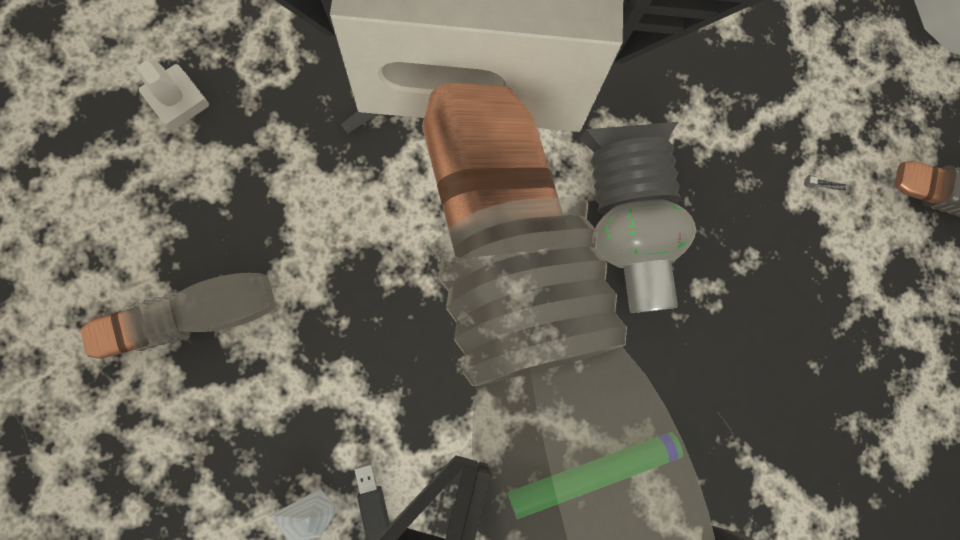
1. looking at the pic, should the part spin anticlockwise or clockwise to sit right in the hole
anticlockwise
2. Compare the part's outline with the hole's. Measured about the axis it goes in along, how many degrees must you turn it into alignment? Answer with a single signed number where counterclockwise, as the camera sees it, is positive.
+26.0 degrees
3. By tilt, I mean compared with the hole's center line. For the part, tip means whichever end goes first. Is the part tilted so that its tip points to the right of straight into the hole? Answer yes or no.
no
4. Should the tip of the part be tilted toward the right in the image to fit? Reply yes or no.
yes
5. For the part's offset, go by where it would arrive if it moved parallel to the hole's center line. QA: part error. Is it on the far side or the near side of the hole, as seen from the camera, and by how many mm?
Near side, 2.4 mm
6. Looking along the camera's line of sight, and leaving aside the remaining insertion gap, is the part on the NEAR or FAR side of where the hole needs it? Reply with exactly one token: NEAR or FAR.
NEAR
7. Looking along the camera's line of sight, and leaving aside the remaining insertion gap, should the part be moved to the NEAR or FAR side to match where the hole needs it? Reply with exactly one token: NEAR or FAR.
FAR
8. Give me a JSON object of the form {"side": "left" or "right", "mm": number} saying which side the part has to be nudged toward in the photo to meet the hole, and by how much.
{"side": "left", "mm": 4.9}
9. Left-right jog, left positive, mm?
4.9 mm
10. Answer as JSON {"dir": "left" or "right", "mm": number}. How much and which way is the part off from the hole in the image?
{"dir": "right", "mm": 4.9}
